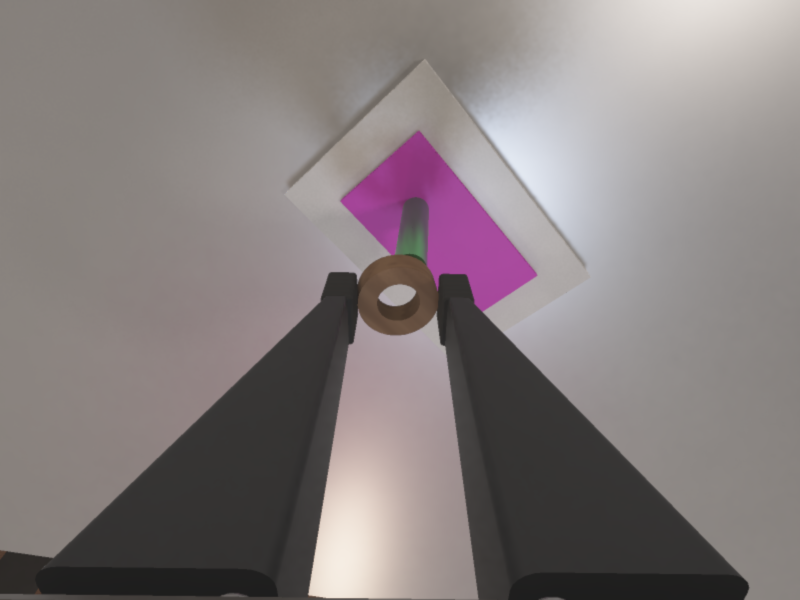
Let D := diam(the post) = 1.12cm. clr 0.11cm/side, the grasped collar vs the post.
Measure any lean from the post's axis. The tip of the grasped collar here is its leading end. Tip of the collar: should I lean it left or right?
Right.

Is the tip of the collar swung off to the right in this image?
No.

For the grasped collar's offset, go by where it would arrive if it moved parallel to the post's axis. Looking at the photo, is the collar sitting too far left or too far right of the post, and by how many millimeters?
Too far left, 3.7 mm

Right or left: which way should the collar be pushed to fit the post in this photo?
It should be pushed to the right.

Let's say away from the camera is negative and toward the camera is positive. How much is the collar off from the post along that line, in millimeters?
-5.5 mm

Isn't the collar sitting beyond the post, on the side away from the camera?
Yes

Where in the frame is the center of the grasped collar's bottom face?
(396, 288)

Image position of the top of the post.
(409, 269)

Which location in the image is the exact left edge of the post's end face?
(392, 267)

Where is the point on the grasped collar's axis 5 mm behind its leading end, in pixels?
(397, 297)

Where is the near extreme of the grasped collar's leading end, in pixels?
(400, 254)

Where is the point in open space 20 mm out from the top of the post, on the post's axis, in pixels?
(406, 300)

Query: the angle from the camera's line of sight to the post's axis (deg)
27

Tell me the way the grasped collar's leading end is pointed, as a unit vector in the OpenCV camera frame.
[-0.10, -0.55, 0.83]

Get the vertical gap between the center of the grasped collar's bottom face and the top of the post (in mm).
4.1

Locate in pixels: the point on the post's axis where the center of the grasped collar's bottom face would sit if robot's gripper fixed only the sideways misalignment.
(409, 275)

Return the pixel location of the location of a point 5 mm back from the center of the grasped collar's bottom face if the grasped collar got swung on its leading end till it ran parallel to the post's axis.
(395, 296)

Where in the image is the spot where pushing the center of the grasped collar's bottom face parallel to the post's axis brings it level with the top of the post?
(397, 282)
